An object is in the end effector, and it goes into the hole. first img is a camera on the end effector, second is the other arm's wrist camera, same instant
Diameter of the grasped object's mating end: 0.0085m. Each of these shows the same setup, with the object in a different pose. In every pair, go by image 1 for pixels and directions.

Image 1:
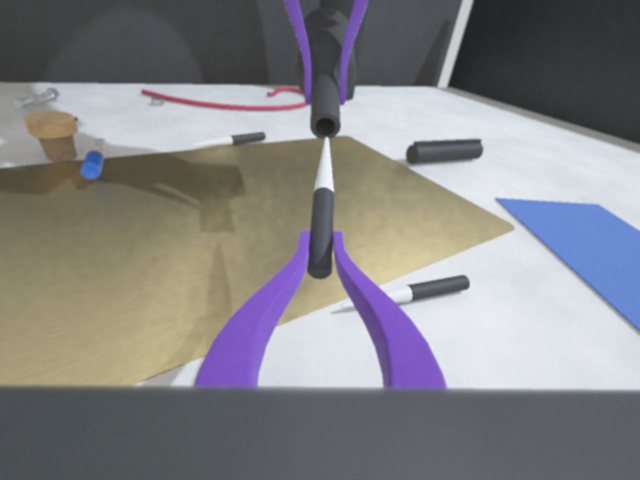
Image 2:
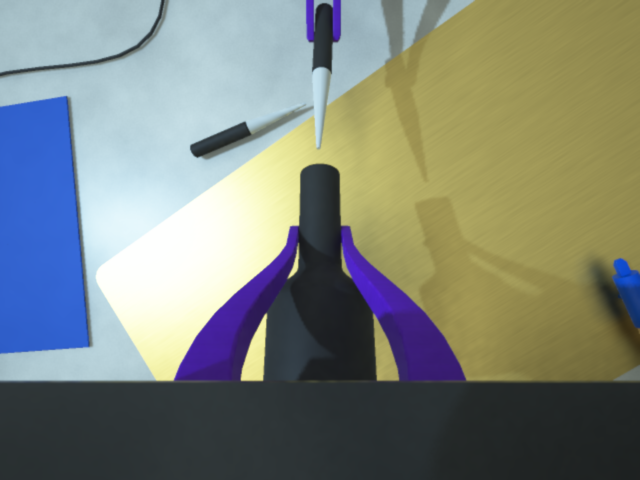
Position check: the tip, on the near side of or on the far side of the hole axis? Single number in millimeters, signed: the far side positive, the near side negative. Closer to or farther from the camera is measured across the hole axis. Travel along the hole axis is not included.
-1
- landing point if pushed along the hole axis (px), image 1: (326, 124)
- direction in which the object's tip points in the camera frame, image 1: [0.04, -0.79, 0.61]

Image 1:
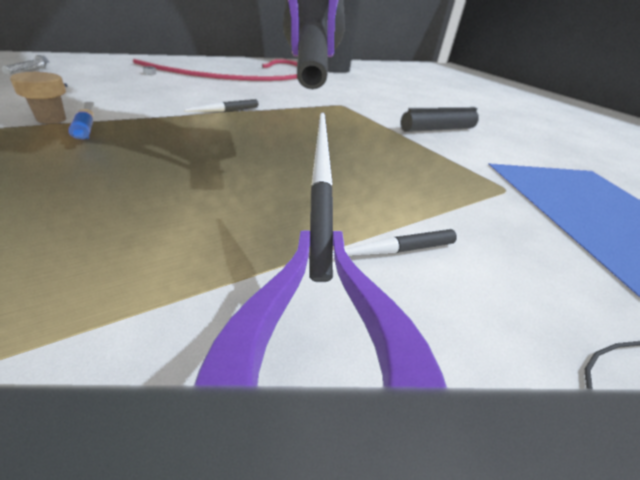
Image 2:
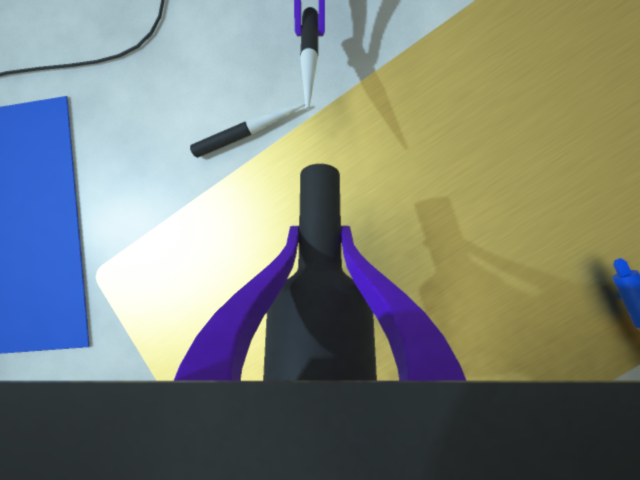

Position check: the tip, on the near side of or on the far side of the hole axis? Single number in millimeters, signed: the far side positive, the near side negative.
-1
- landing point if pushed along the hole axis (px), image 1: (322, 74)
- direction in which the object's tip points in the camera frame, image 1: [0.01, -0.92, 0.39]

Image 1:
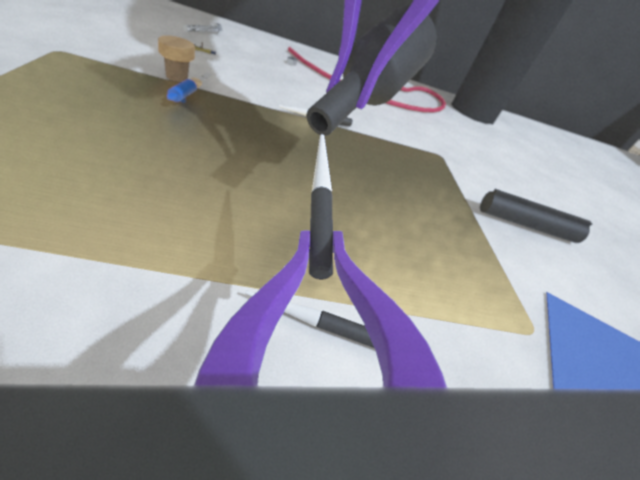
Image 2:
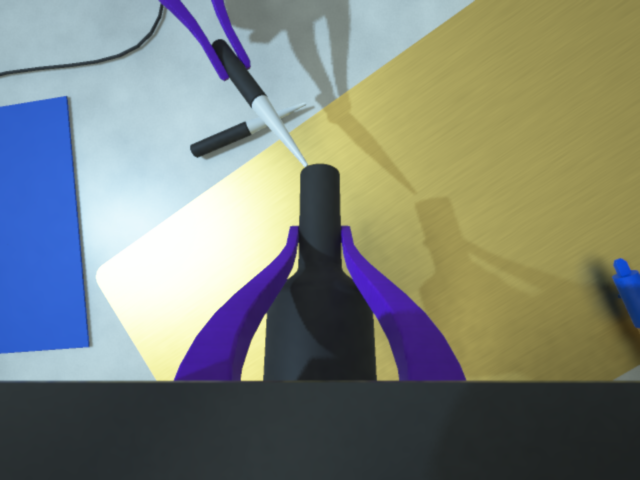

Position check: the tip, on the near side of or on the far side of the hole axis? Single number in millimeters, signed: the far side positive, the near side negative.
-1
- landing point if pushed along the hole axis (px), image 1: (327, 130)
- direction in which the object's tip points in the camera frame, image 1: [0.01, -0.81, 0.58]

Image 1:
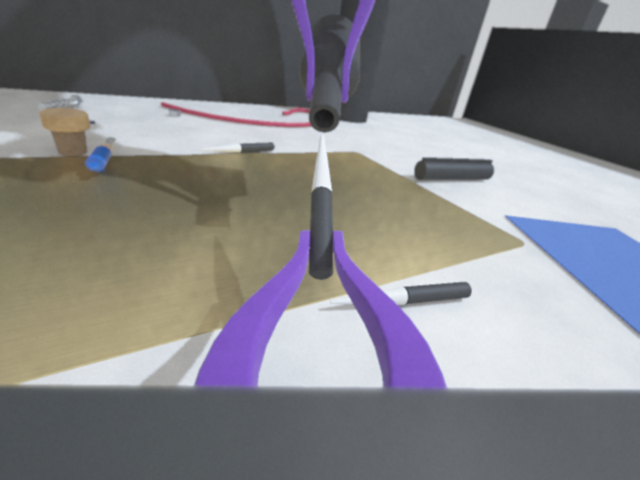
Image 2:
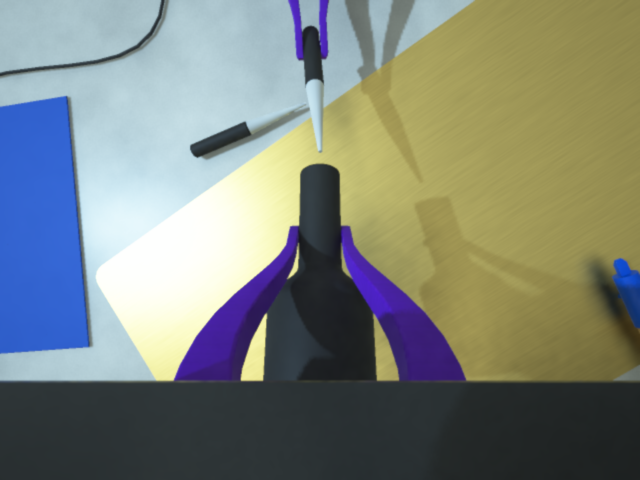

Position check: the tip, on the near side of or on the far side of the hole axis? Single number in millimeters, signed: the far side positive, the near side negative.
2
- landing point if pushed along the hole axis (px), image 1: (323, 123)
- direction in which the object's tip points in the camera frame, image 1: [0.01, -0.81, 0.58]

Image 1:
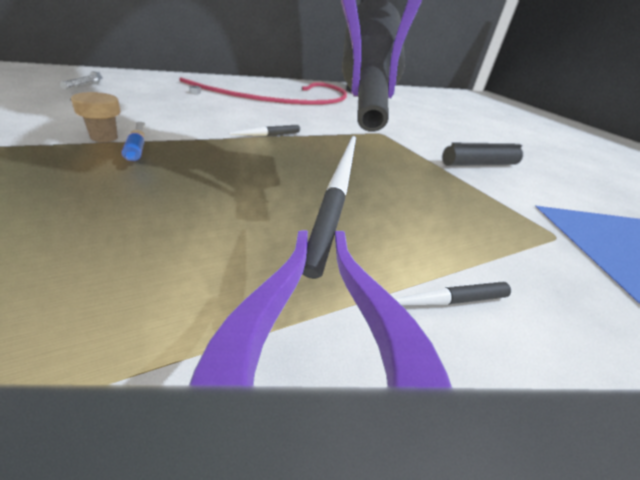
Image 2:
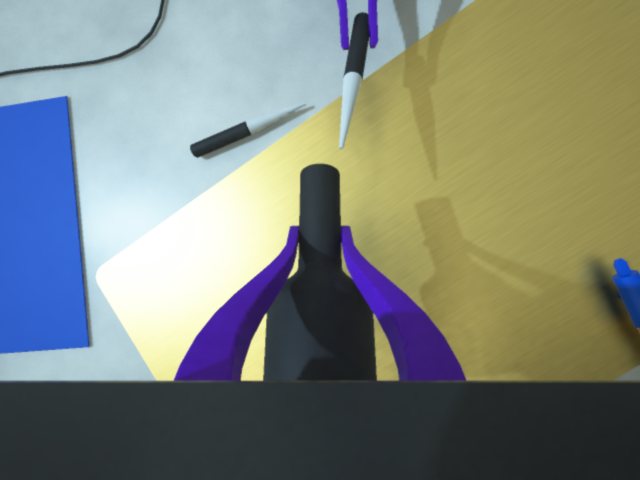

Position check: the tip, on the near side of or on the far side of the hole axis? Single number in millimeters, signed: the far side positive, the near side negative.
1
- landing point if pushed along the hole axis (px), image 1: (354, 121)
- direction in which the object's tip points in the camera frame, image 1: [0.25, -0.79, 0.56]
